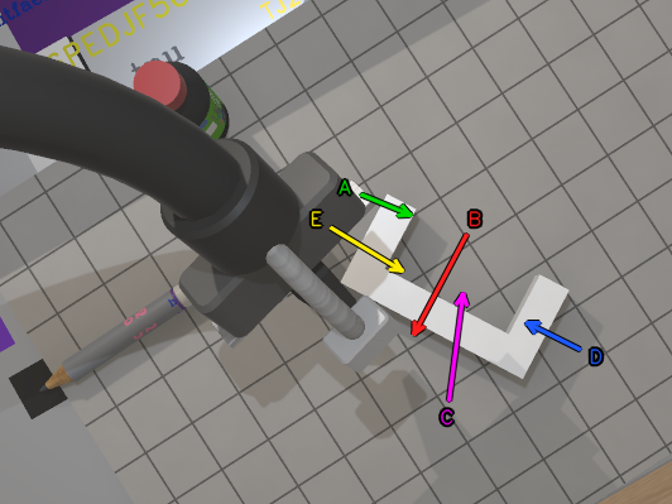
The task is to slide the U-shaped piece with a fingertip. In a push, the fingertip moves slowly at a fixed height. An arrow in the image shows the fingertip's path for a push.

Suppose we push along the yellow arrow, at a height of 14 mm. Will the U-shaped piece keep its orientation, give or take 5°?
Yes
